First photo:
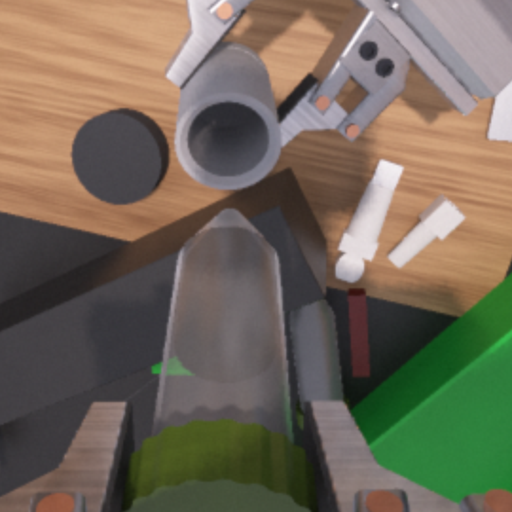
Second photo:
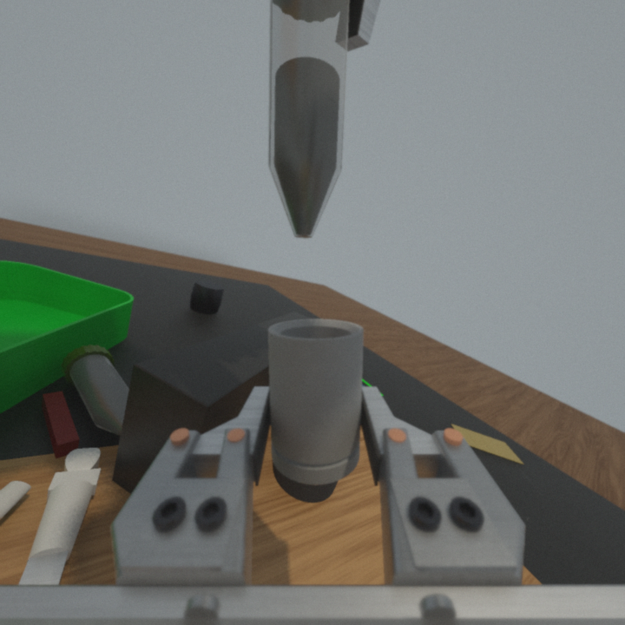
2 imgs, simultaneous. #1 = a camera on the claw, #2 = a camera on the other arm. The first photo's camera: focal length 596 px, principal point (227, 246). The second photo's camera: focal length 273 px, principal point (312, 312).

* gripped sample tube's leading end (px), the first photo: (230, 217)
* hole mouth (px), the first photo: (228, 143)
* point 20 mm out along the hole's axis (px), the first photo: (229, 177)
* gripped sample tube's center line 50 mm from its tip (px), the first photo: (224, 361)
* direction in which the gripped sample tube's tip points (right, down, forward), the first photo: [0.02, -0.59, 0.81]
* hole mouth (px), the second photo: (315, 327)
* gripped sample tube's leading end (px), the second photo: (303, 236)
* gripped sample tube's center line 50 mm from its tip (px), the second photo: (307, 70)
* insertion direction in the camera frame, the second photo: [0.00, 0.99, 0.16]
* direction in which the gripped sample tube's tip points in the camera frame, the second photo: [-0.03, 0.99, 0.14]
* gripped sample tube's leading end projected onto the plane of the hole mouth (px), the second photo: (303, 324)
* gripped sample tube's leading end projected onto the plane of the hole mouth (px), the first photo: (227, 162)
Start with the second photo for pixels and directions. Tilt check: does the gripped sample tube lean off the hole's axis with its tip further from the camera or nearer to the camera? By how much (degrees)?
nearer, 1.5°
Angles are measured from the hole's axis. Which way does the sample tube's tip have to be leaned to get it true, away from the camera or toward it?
Away
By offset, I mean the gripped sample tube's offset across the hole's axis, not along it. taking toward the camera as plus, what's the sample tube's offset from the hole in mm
-4.8 mm
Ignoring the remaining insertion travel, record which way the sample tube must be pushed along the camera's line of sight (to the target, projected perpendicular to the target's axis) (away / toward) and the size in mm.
Toward, 4.8 mm
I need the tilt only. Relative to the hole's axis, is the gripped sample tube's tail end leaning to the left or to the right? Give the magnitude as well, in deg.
right, 1.9°
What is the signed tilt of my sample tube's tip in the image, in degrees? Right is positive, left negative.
-1.9°
